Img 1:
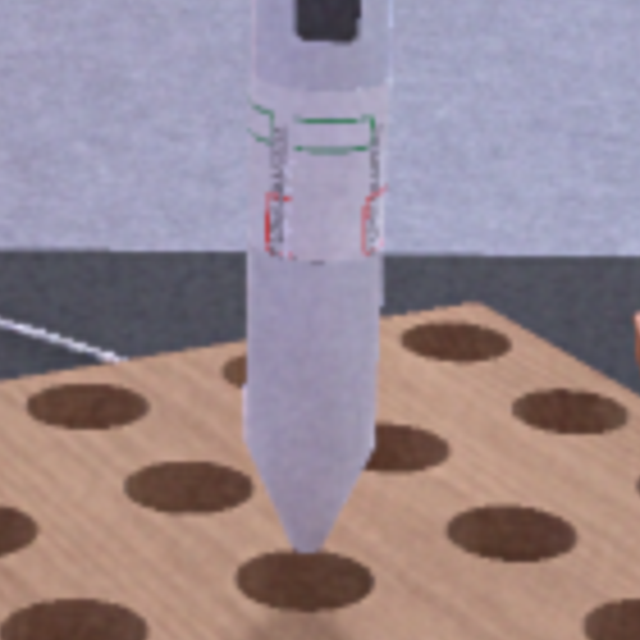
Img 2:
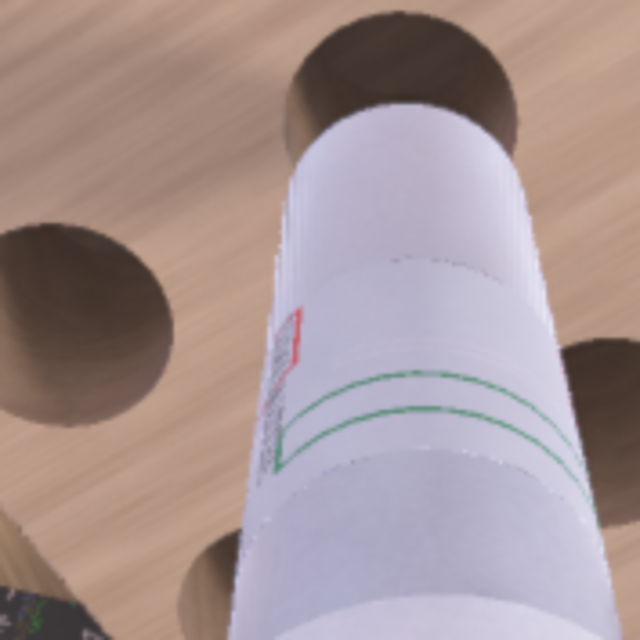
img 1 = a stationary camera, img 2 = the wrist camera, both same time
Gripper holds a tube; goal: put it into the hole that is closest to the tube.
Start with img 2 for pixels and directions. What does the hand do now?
It's lined up and straight, so guide it straight in.
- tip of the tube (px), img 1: (307, 546)
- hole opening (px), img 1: (304, 579)
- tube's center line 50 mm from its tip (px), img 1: (313, 308)
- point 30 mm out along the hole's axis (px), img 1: (308, 441)
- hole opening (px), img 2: (400, 125)
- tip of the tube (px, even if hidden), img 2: (402, 148)
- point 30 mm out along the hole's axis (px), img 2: (404, 216)
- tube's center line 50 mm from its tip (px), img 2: (410, 328)
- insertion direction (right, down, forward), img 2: [-0.05, -0.40, 0.92]
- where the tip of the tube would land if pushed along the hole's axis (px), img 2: (401, 127)
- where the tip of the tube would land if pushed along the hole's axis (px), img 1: (306, 579)
